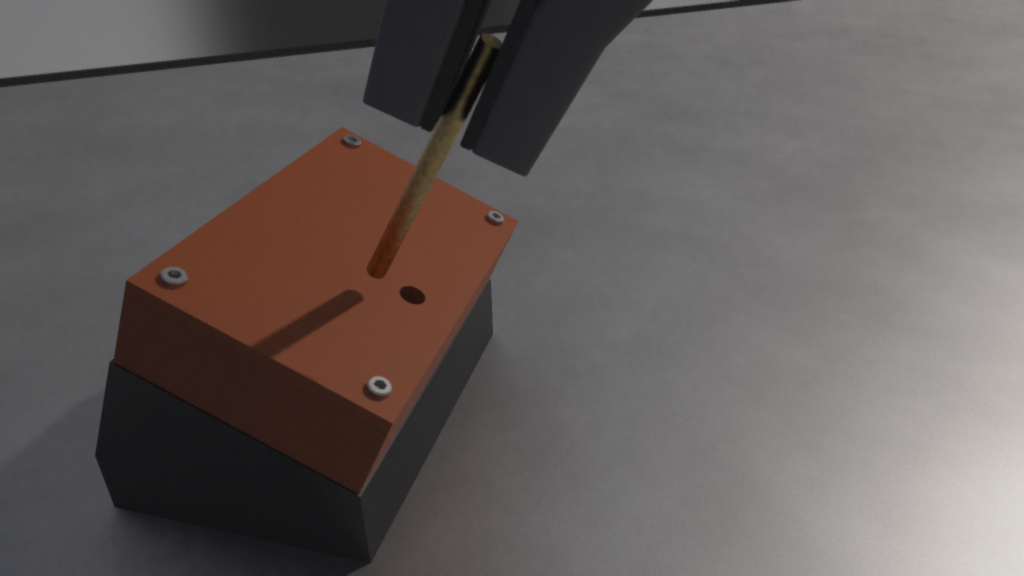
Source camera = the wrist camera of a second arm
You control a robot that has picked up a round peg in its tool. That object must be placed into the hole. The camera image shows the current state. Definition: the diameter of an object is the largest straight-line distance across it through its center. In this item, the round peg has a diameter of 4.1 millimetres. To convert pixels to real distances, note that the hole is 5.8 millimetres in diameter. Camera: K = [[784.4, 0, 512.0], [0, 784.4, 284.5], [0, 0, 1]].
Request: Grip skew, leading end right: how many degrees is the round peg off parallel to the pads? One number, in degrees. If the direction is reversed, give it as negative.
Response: -4.2
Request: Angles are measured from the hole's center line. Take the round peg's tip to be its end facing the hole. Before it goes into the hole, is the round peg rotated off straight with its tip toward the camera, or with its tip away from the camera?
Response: It's rotated with its tip away from the camera.
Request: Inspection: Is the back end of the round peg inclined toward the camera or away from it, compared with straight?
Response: The back end is inclined 8.5° toward the camera.
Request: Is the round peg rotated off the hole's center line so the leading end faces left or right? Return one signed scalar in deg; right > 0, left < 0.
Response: -3.9
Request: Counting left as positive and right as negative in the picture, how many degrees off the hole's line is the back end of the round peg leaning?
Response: -3.9°
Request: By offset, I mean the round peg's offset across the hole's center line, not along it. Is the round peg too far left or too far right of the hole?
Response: left
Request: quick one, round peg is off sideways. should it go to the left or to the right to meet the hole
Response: to the right
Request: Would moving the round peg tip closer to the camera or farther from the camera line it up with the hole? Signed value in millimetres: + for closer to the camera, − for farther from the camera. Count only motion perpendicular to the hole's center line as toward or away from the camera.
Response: -4.0
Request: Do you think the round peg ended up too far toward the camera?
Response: Yes
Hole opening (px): [412, 295]
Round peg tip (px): [375, 271]
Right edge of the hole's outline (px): [425, 300]
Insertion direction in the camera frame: [-0.39, 0.74, 0.55]
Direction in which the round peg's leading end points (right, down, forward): [-0.43, 0.62, 0.66]
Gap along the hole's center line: 5.0 mm
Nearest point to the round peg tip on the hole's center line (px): [420, 277]
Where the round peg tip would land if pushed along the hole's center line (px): [368, 289]
